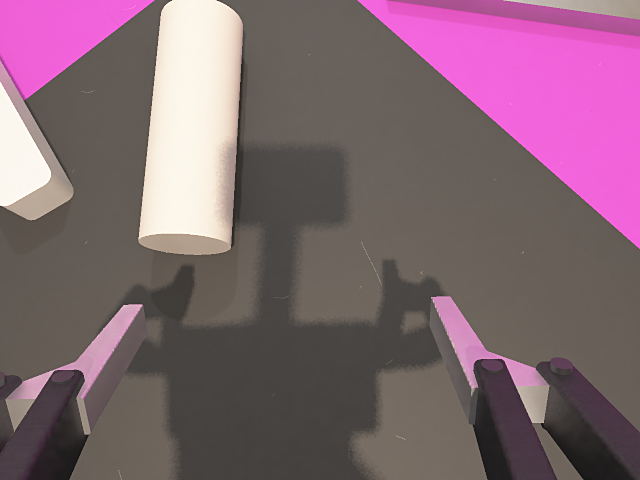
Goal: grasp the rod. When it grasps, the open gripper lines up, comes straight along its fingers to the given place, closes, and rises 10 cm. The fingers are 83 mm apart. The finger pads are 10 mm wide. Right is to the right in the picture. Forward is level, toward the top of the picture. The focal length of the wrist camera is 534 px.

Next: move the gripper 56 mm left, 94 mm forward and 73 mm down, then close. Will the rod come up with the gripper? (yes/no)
yes
